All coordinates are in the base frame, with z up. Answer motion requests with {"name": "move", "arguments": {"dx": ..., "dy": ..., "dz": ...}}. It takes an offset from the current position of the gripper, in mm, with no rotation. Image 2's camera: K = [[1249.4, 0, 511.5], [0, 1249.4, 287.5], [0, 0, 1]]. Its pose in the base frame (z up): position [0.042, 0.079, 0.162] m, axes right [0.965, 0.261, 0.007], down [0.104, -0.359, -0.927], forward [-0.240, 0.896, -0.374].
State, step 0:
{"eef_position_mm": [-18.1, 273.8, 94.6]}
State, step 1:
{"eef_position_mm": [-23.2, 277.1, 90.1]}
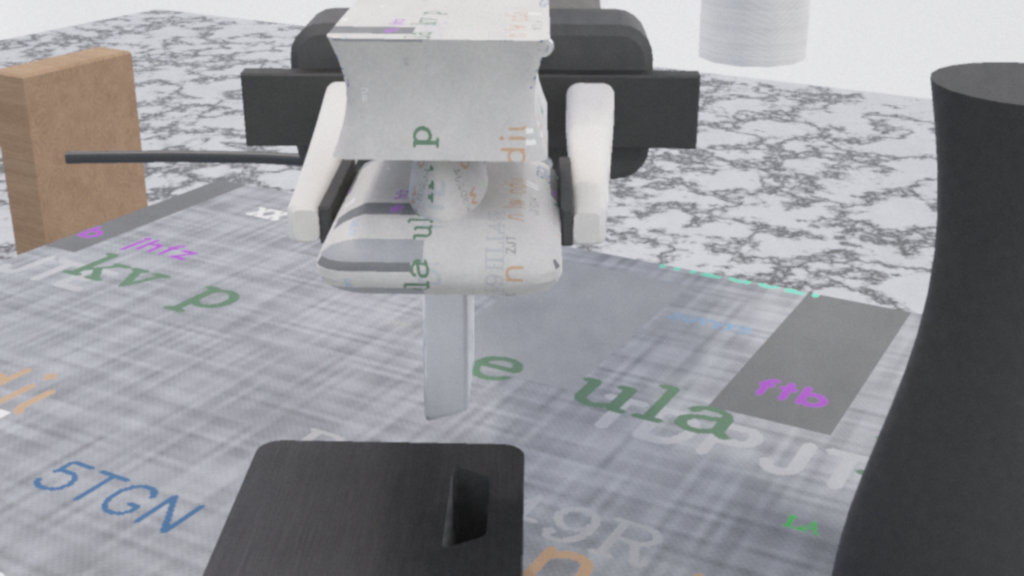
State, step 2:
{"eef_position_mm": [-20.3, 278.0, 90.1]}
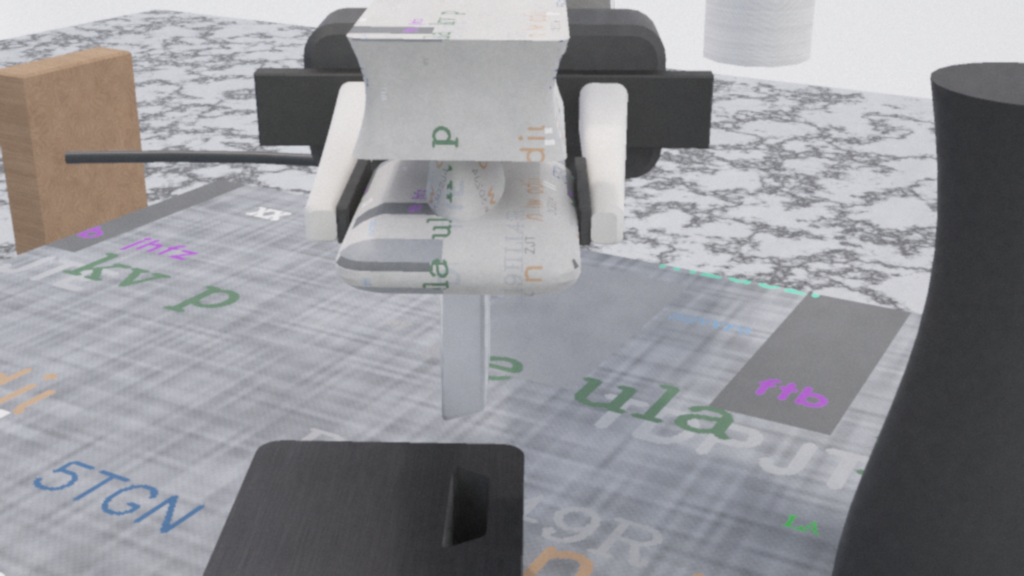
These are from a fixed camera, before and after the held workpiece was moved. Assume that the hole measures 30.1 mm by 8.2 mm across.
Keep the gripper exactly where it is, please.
{"name": "move", "arguments": {"dx": 0.0, "dy": 0.0, "dz": 0.0}}
